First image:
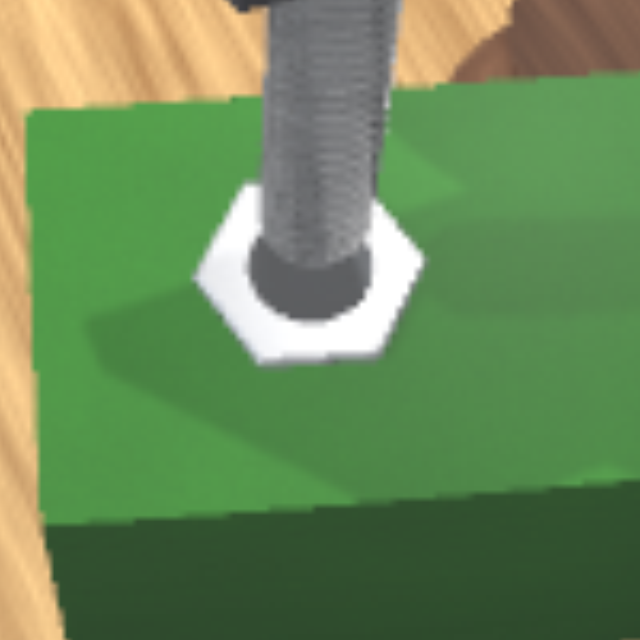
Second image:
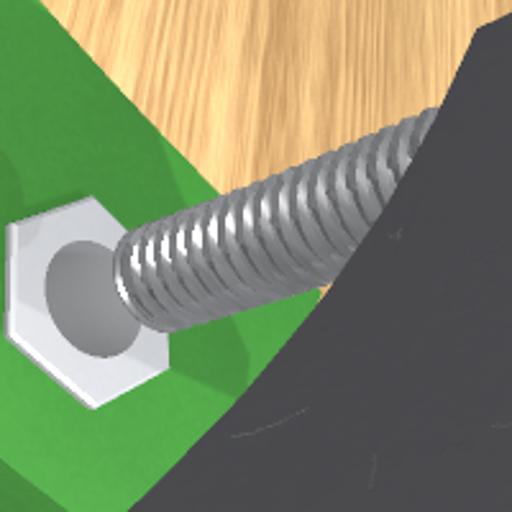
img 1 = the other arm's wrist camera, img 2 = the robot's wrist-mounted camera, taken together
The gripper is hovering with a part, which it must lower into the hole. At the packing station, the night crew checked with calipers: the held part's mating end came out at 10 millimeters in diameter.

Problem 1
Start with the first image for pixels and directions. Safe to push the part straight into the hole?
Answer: Yes. It's lined up and straight, so slide it straight in.
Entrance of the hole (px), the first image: (310, 266)
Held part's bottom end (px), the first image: (315, 220)
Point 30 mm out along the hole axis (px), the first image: (324, 87)
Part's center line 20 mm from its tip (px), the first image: (326, 97)
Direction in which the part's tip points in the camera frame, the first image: [-0.03, 0.51, 0.86]
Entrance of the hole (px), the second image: (94, 298)
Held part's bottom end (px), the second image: (153, 279)
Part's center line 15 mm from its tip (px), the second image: (276, 238)
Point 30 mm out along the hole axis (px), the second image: (339, 217)
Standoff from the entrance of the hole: 8.5 mm
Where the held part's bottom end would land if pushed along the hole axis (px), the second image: (94, 298)
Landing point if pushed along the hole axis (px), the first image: (311, 265)
